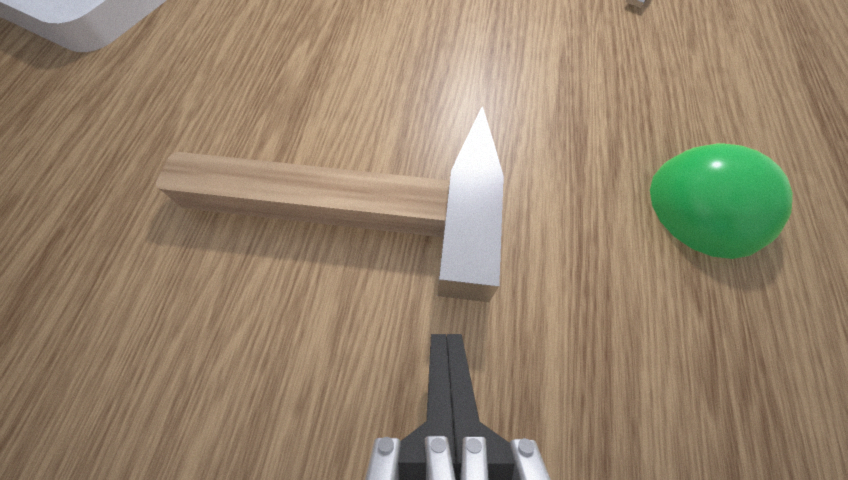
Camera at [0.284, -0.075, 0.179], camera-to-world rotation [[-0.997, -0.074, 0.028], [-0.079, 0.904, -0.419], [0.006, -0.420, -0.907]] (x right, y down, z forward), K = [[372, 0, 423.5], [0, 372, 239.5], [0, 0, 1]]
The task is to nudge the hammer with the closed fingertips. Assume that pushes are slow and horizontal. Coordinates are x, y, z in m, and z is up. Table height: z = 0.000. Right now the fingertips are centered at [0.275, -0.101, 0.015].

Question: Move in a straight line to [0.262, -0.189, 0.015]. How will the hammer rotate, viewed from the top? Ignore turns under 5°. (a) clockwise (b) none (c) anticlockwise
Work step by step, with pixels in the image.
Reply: The push goes from [445, 346] to [479, 177].
In the image, it goes mostly up.
The center of mass is at [456, 213].
The push's line passes right of the center of mass.
Pushing up, right of the center of mass, turns it counterclockwise.
Answer: c
